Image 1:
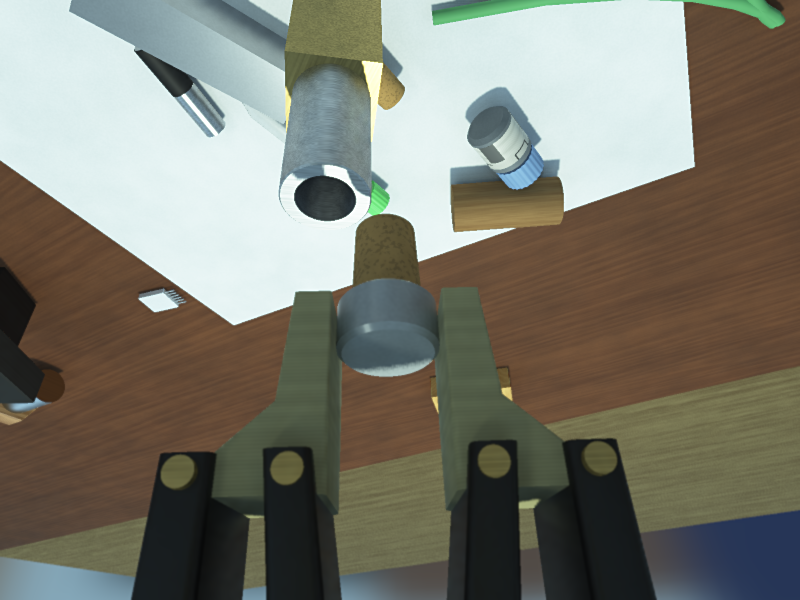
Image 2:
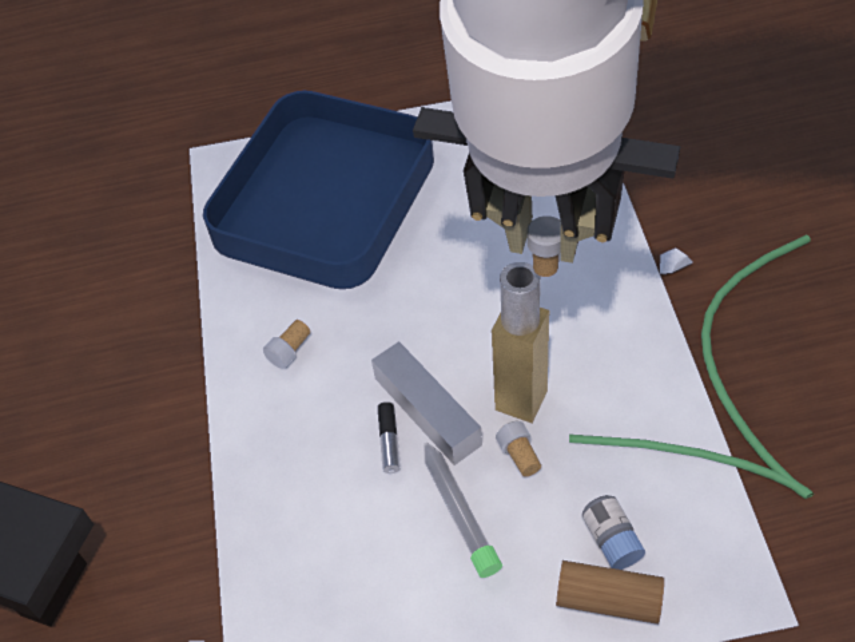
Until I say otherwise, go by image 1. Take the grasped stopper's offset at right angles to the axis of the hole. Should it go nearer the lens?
No

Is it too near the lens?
Yes

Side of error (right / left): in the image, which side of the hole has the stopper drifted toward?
Right

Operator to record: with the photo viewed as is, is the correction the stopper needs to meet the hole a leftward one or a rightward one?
Leftward
